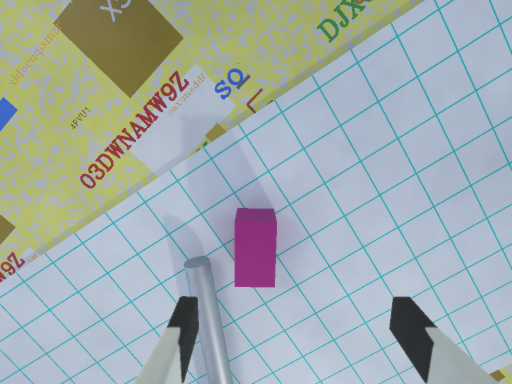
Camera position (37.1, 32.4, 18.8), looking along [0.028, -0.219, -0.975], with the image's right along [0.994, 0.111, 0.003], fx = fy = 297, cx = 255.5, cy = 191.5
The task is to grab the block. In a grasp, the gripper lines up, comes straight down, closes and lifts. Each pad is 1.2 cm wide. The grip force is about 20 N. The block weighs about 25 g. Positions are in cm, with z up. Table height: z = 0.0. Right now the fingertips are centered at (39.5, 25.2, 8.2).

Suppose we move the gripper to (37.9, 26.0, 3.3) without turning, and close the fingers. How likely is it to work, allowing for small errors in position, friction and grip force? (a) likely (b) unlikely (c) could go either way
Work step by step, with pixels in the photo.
Open fingertips: (187, 242) and (325, 242)
Their height above the table: 3.3 cm
Way in: clear.
Between the pads: nothing. They close 0.4 cm short of it.
Answer: b
